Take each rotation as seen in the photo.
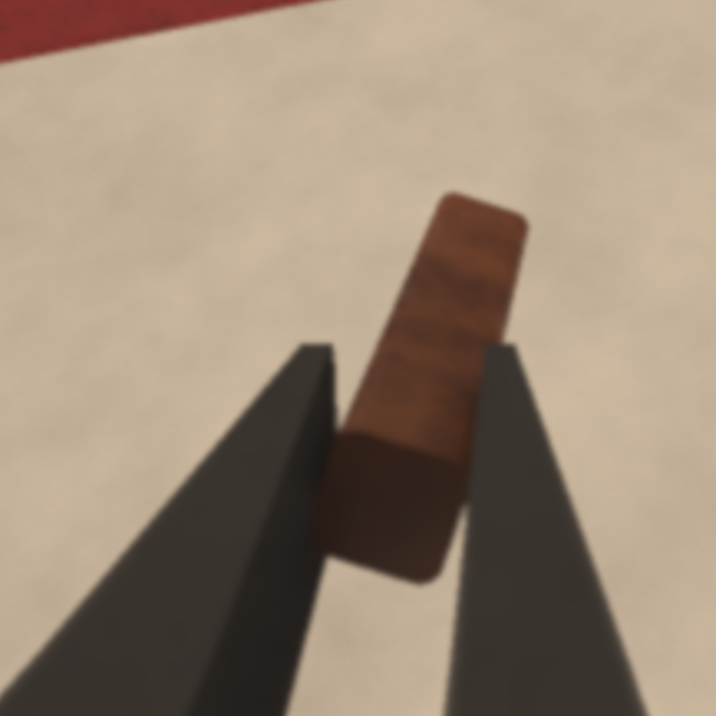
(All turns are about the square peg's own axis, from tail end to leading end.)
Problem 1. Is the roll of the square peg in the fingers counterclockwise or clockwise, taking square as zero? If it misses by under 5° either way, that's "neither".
clockwise
